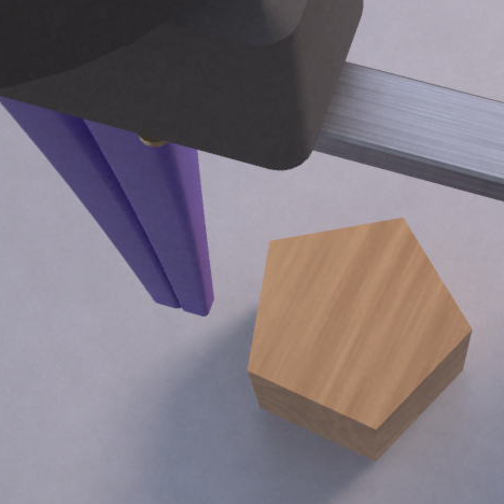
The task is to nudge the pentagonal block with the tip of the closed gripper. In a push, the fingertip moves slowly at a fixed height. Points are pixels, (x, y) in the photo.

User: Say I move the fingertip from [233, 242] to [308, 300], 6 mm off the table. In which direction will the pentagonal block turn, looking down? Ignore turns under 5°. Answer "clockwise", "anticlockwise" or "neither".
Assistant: neither
